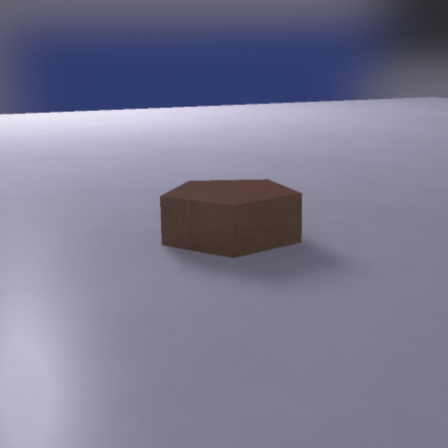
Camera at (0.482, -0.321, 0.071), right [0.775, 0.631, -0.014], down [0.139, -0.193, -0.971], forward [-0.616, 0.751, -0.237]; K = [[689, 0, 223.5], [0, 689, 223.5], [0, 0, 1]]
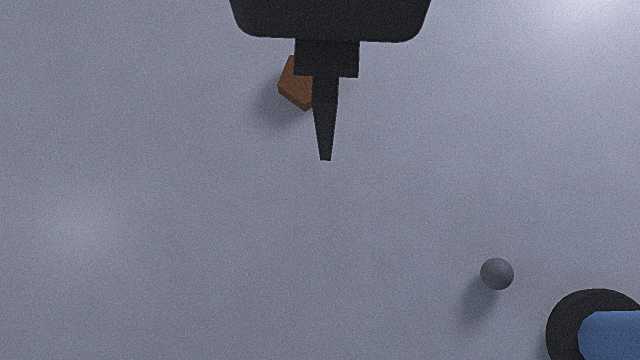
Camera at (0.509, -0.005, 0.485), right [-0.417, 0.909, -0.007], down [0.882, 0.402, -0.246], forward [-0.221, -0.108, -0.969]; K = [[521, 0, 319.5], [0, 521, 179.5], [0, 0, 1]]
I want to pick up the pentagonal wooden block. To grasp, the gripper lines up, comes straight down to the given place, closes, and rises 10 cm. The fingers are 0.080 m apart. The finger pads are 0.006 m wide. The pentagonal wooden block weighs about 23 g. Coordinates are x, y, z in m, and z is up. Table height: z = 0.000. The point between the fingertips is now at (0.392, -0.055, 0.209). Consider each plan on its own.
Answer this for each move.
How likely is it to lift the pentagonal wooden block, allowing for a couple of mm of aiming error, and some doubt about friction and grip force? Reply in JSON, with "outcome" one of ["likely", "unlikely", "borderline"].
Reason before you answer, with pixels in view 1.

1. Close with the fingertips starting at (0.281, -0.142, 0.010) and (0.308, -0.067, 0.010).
Open fingertips: (117, 216) and (282, 193)
Their height above the table: 0.010 m
Way in: clear.
The fingers overlap it by 0.010 m from their tips.
They meet a corner or a slope.
That's too steep for friction to hold.
Answer: {"outcome": "unlikely"}

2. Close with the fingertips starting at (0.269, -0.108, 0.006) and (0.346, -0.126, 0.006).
Open fingertips: (157, 206) and (276, 242)
Their height above the table: 0.006 m
Way in: clear.
The fingers overlap it by 0.013 m from their tips.
Width at the pads: 0.048 m
Once gripped, the pads press on it about 20° from head-on.
Weight: about 23 g
Center of mass: (230, 214), 0.006 m horizontally from the middle of where it's gripped
The pads can hold that.
Answer: {"outcome": "likely"}

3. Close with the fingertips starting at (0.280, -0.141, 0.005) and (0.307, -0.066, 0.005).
Open fingertips: (117, 228) and (281, 204)
Their height above the table: 0.005 m
Way in: clear.
The fingers overlap it by 0.015 m from their tips.
They meet a corner or a slope.
That's too steep for friction to hold.
Answer: {"outcome": "unlikely"}
